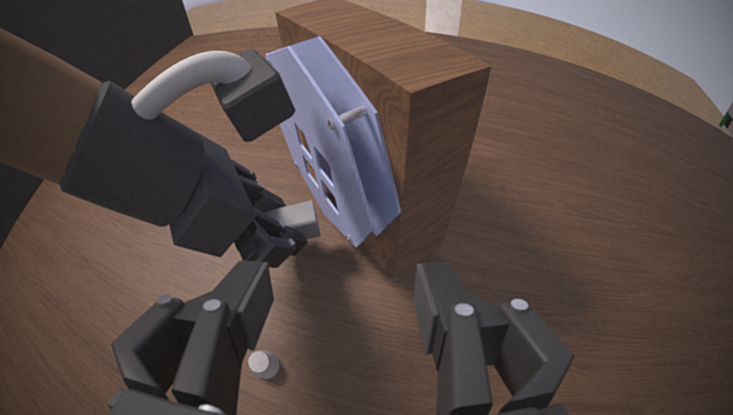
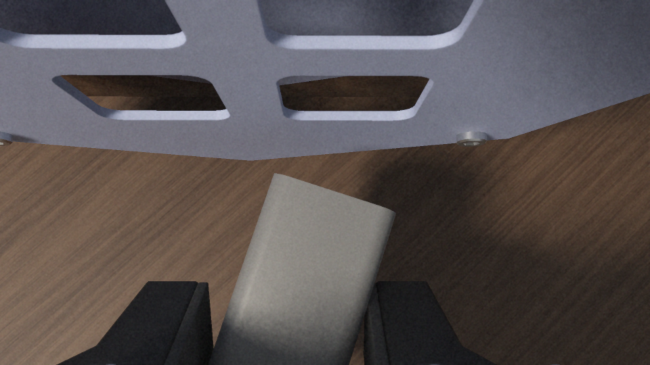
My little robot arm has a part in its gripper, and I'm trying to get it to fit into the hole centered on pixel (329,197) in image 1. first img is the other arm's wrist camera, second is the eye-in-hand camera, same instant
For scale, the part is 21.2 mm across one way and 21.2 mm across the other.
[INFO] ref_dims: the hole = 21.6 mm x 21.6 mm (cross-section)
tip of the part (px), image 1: (316, 218)
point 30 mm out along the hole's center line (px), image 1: (291, 217)
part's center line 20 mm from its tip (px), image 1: (290, 224)
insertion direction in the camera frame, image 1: [0.84, -0.46, 0.29]
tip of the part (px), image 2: (334, 198)
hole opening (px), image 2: (351, 100)
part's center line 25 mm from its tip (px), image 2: (289, 336)
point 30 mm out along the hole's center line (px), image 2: (353, 304)
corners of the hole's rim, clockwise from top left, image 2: (274, 75), (438, 75), (411, 120), (284, 120)
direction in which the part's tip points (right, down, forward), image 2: [0.31, -0.94, 0.14]
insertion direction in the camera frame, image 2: [0.00, -0.99, 0.16]
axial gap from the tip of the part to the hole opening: 12.5 mm
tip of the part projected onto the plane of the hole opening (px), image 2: (333, 130)
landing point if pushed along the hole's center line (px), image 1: (331, 210)
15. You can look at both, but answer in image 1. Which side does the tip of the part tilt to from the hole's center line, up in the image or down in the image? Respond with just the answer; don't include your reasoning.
down
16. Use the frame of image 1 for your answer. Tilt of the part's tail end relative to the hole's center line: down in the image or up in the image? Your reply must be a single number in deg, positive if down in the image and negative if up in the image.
-14
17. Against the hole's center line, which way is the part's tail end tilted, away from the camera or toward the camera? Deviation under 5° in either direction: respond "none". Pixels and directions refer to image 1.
away
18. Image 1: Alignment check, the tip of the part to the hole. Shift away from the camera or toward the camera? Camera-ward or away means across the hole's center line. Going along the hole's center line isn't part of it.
toward
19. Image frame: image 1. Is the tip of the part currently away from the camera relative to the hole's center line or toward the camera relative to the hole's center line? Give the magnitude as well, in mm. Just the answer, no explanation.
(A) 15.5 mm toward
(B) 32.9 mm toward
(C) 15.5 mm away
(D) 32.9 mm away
C
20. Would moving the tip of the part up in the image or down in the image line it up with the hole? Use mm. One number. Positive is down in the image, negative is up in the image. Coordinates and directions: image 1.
-8.7
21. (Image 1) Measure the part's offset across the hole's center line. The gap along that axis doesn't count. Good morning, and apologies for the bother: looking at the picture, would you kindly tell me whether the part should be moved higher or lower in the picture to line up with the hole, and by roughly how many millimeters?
Higher, by 8.7 mm
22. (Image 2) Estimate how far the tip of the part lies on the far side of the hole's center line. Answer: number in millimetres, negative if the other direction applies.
+17.5
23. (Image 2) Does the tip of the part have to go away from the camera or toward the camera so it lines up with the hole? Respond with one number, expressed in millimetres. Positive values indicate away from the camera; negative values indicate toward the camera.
-17.5
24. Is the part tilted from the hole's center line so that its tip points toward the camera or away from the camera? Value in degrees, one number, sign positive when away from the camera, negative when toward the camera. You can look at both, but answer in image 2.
-1
